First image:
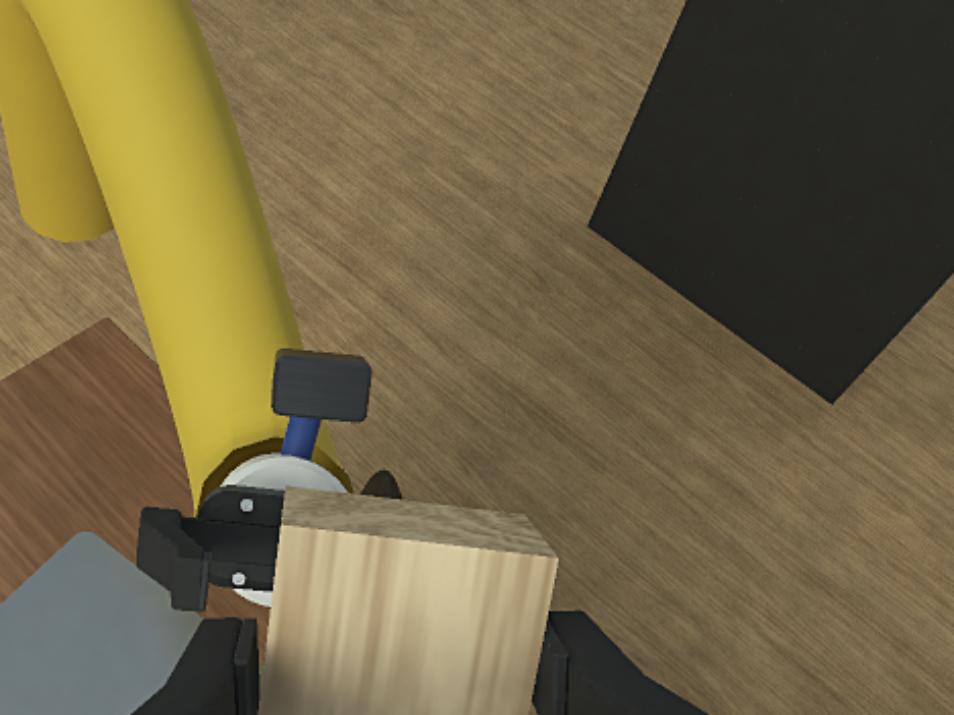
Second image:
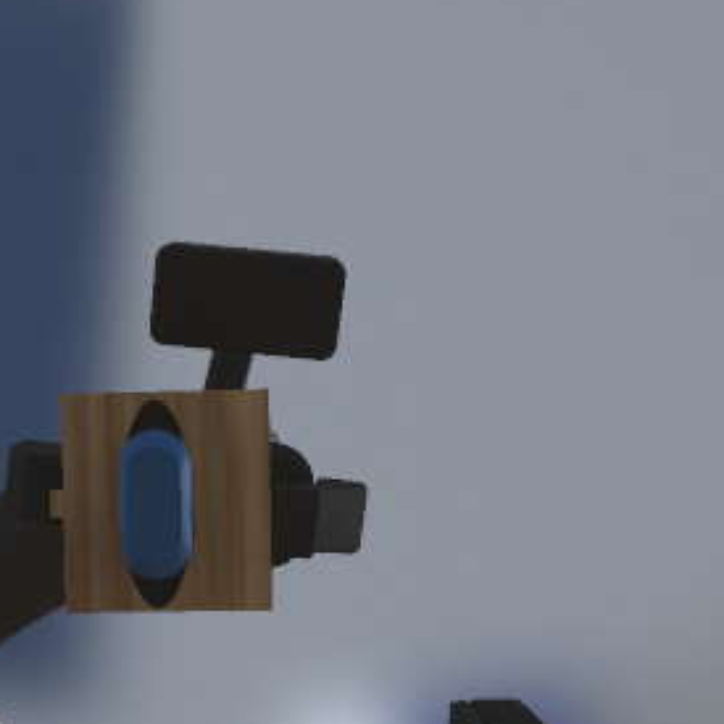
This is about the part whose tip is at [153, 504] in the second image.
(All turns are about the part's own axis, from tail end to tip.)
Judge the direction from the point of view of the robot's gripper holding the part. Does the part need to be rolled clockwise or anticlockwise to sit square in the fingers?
anticlockwise
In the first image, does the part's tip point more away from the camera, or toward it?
away
